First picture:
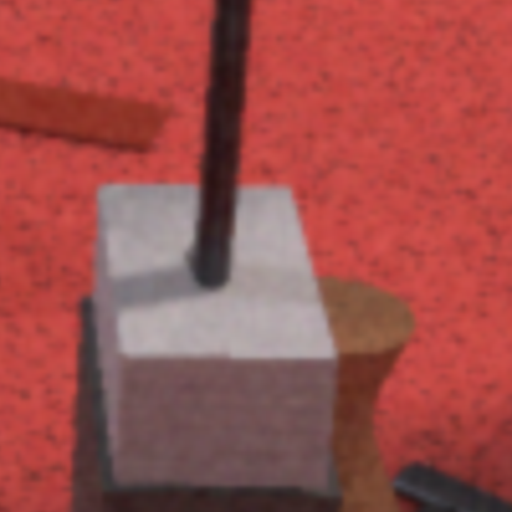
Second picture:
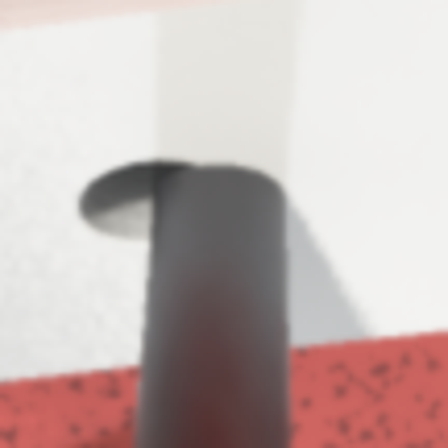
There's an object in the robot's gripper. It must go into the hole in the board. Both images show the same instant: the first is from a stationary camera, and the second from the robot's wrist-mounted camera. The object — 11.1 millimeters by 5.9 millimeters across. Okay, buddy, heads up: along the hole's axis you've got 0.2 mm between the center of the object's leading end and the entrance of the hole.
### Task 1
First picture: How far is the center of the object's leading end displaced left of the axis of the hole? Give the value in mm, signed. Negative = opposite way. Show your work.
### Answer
Tip at (211, 275), hole at (208, 258)
Gap along the axis ≈ 0.2 mm
Pushed straight in, it lands at (211, 276)
Its miss has a component of 4.3 px right
Scale that way ≈ 6.64 px/mm
Offset = 4.3 / 6.64 = 0.6 mm
Answer: -0.6
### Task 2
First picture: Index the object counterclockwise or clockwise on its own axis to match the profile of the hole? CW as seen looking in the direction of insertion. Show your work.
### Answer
Across its tip, its midline runs from (191, 273) to (230, 277)
Matched to the hole, that would run from (192, 274) to (230, 275)
So it's rolled about 7° clockwise
Answer: counterclockwise
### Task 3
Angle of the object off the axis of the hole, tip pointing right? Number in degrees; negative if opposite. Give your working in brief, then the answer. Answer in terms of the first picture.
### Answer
Tip at (211, 275)
30 mm back along its center line: (226, 89)
If it were straight, that would be at (222, 90)
The difference has a component of 3.0 px right
At about 6.81 px/mm, that's 3.0 / 6.81 = 0.4 mm
Its rear end leans asin(0.4 / 30) = 1° that way, so its tip points left
Answer: -1
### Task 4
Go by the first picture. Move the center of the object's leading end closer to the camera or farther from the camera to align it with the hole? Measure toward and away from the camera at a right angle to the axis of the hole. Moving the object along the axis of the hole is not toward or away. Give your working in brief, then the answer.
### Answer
The first picture: tip at (211, 275), hole at (208, 258)
The second picture: tip at (219, 195), hole at (150, 201)
Let g be the gap along the axis, d the offset away from the first picture's camera, and s the offset to the right in the first picture
s ≈ 0.6 mm
In the first picture it looks -2.3 mm out along the axis: 0.89 g + 0.45 d = -2.3
In the second picture it looks 5.7 mm across the axis (right is positive): -1.0 d - 0.07 s = 5.7
Solving: g = 0.3 mm, d = -5.7 mm
Answer: farther
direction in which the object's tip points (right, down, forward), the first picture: [-0.05, 0.96, 0.26]
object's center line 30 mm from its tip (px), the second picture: (214, 384)
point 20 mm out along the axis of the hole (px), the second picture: (145, 325)
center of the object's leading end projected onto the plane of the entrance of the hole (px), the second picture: (219, 194)
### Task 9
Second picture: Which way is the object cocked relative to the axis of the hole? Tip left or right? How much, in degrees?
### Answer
right, 1 deg
